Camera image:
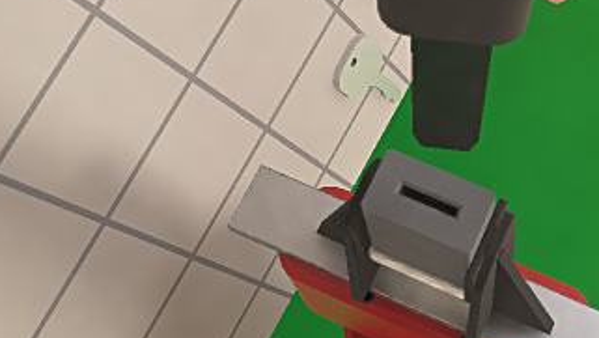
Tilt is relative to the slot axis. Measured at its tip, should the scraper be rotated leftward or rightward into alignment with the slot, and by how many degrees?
Rightward, 1.7°
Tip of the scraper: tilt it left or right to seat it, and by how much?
Right by 1.7°
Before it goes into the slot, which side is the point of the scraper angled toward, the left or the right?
It's angled toward the left.
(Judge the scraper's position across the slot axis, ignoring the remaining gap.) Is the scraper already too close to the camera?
No
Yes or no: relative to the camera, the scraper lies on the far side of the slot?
Yes
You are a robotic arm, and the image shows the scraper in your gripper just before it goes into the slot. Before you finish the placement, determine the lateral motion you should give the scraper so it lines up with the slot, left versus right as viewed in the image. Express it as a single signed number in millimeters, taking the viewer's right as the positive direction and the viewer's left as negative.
-4.2 mm
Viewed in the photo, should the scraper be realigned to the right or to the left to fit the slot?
Left
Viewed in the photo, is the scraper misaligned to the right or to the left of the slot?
Right
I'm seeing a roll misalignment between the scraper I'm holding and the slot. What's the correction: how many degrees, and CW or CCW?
17.5° CW
